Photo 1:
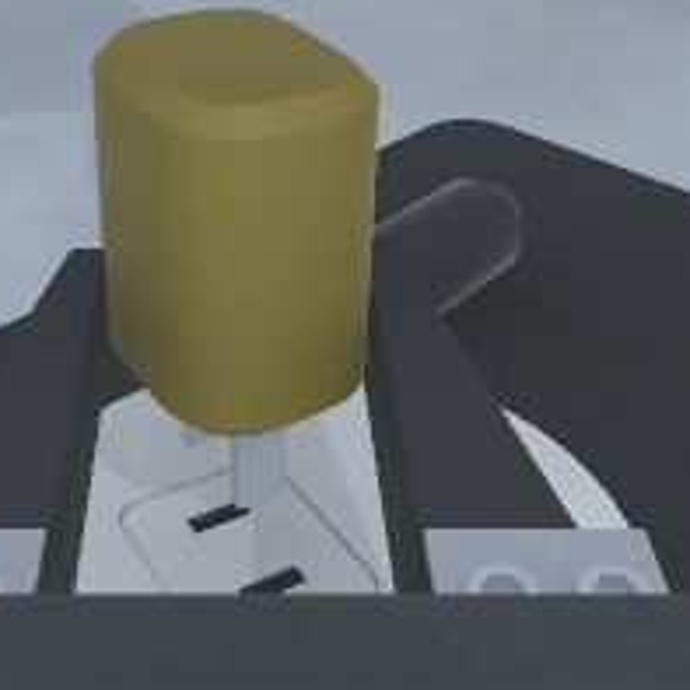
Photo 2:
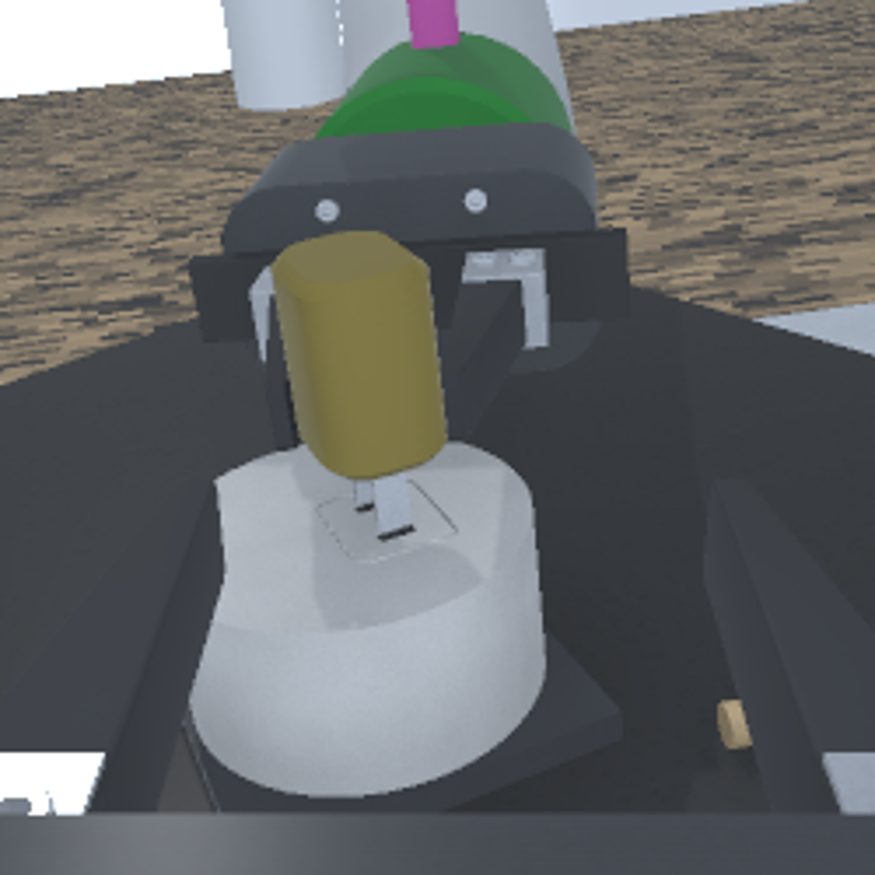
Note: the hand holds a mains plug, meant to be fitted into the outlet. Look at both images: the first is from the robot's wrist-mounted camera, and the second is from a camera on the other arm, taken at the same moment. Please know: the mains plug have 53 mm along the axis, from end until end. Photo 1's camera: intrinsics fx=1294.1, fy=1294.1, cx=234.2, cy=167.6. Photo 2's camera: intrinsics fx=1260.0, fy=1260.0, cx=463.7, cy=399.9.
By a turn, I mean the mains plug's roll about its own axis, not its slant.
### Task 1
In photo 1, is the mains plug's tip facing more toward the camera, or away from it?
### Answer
Away
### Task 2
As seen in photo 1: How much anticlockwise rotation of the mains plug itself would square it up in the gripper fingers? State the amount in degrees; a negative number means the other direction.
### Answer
-29
